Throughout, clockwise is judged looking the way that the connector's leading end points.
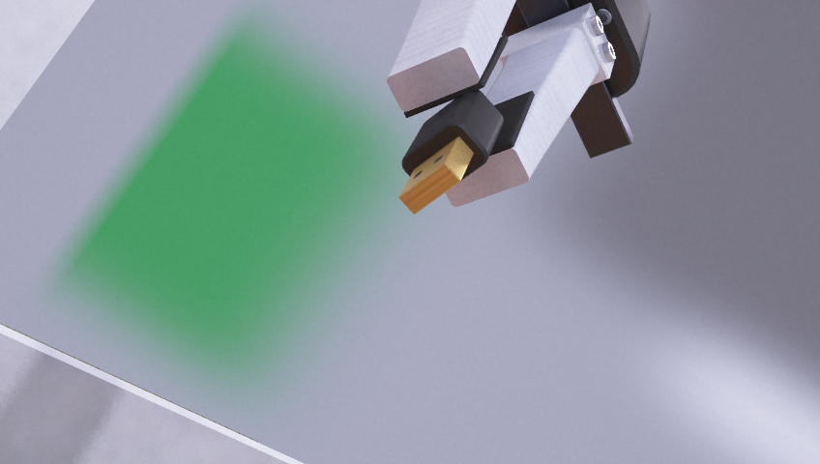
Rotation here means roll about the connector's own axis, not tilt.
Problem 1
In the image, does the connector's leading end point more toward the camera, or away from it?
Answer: Toward
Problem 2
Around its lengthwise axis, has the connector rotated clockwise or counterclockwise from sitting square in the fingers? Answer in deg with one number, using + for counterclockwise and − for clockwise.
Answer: -15
